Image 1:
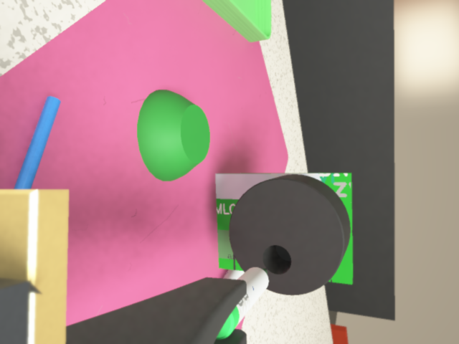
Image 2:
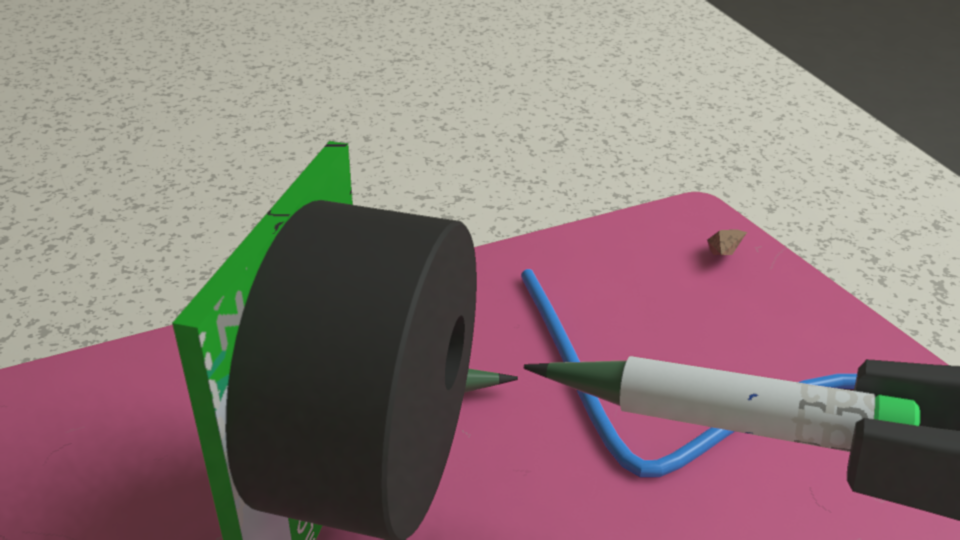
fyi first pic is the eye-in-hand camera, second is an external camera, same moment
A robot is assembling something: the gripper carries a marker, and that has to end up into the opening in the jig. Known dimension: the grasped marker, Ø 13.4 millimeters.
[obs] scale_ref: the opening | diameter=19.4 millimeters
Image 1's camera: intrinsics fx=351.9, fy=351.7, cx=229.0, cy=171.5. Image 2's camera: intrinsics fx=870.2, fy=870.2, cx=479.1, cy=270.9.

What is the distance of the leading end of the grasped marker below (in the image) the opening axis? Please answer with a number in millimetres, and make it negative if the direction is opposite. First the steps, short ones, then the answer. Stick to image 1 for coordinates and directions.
Leading end at x=266, y=269, opening at x=276, y=259
Gap along the axis ≈ 17.9 mm
Pushed straight in, it lands at x=275, y=260
Its miss has a component of 1.3 px toward the bottom of the picture
Scale that way ≈ 1.5 px/mm
Offset = 1.3 / 1.5 = 0.9 mm
Answer: +0.9
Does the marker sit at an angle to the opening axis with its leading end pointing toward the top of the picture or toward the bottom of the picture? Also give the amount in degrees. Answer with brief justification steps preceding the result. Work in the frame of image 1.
Leading end at x=266, y=269
30 mm back along its center line: x=254, y=281
If it were straight, that would be at x=247, y=287
The difference has a component of 6.9 px toward the top of the picture
At about 1.85 px/mm, that's 6.9 / 1.85 = 3.7 mm
Its tail end leans asin(3.7 / 30) = 7° that way, so its leading end points toward the bottom of the picture
Answer: Down, 7°
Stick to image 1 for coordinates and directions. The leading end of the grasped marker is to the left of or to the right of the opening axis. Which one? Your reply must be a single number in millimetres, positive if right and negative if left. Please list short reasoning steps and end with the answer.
Leading end at x=266, y=269, opening at x=276, y=259
Gap along the axis ≈ 17.9 mm
Pushed straight in, it lands at x=275, y=260
Its miss has a component of 1.7 px left
Scale that way ≈ 1.5 px/mm
Offset = 1.7 / 1.5 = 1.1 mm
Answer: -1.1
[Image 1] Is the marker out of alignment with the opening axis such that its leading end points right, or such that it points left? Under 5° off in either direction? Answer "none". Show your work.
Leading end at x=266, y=269
30 mm back along its center line: x=254, y=281
If it were straight, that would be at x=247, y=287
The difference has a component of 6.5 px right
At about 1.8 px/mm, that's 6.5 / 1.8 = 3.6 mm
Its tail end leans asin(3.6 / 30) = 7° that way, so its leading end points left
Answer: Left
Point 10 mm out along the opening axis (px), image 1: x=272, y=264
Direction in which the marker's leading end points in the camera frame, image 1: [0.30, 0.05, 0.95]
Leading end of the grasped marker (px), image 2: x=524, y=366
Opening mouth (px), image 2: x=455, y=352
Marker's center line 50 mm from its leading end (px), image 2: x=727, y=400
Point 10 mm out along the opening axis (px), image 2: x=493, y=359
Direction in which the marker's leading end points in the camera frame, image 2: [-0.93, -0.12, 0.35]
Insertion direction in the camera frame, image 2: [-0.97, -0.16, 0.19]
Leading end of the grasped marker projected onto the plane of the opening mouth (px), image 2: x=455, y=354
